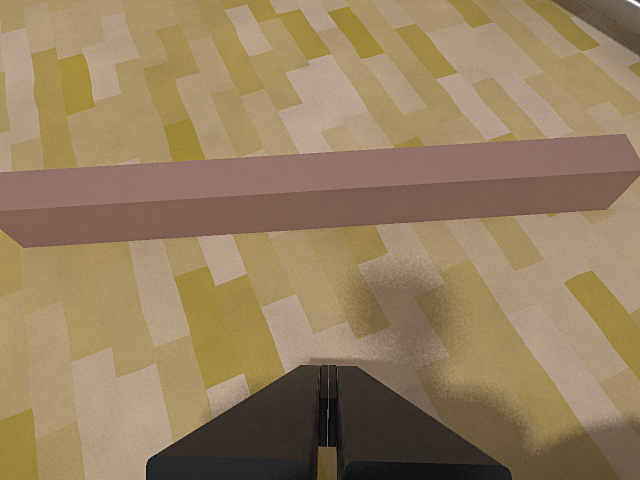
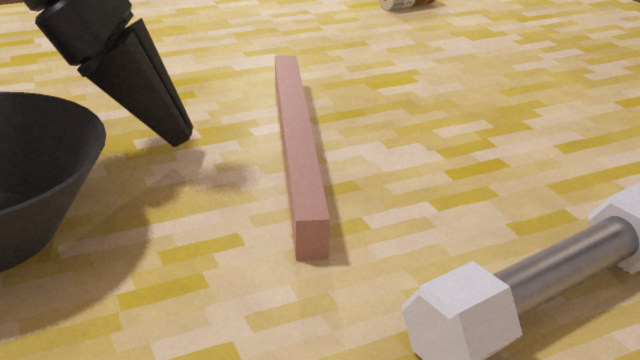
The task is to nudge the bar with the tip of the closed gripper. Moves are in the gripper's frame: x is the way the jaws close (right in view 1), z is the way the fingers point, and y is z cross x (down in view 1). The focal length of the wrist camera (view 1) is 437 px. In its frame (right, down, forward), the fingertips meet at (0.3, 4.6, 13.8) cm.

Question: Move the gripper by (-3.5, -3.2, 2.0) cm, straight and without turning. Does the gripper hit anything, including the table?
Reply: No.
